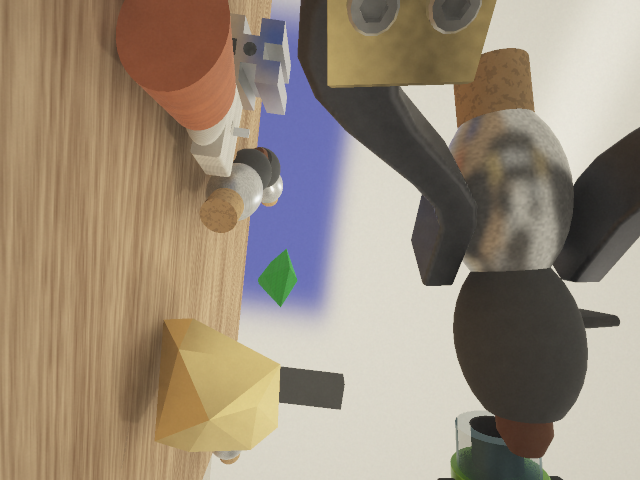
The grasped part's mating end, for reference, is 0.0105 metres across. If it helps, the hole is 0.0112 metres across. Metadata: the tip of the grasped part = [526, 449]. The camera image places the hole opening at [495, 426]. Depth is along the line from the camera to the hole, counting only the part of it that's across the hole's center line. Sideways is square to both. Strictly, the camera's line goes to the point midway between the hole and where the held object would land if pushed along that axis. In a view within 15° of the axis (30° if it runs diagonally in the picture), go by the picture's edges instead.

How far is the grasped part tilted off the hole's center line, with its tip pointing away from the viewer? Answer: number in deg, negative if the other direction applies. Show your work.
If it were straight, the grasped part would be seen about 65° from end-on
It's seen about 64° from end-on
Its rear end leans 65 - 64 = 1° toward the viewer, so its tip points away from the viewer
Answer: 1
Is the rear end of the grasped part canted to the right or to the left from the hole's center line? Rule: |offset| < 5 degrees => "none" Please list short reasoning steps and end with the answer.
Tip at [526, 449]
50 mm back along its center line: [503, 210]
If it were straight, that would be at [513, 210]
The difference has a component of 10.7 px to the left
At about 5.3 px/mm, that's 10.7 / 5.3 = 2.0 mm
Its rear end leans asin(2.0 / 50) = 2° that way, so its tip points to the right
Answer: none
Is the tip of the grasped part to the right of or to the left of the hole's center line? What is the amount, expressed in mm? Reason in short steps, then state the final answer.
Tip at [526, 449], hole at [495, 426]
Gap along the axis ≈ 0.3 mm
Pushed straight in, it lands at [526, 451]
Its miss has a component of 29.6 px to the right
Scale that way ≈ 5.16 px/mm
Offset = 29.6 / 5.16 = 5.7 mm
Answer: Right, 5.7 mm
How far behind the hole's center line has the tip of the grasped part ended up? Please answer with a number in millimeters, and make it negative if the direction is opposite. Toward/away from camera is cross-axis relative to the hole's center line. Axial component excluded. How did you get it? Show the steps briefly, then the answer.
Tip at [526, 449], hole at [495, 426]
Gap along the axis ≈ 0.3 mm
Pushed straight in, it lands at [526, 451]
Its miss has a component of 19.9 px toward the viewer
Scale that way ≈ 2.02 px/mm
Offset = 19.9 / 2.02 = 9.9 mm
Answer: -9.9
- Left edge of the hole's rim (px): [470, 422]
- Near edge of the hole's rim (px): [495, 436]
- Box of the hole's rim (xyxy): [470, 416, 522, 437]
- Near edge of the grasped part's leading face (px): [527, 458]
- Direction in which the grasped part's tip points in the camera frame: [0.07, 1.00, -0.05]
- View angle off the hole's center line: 67 degrees
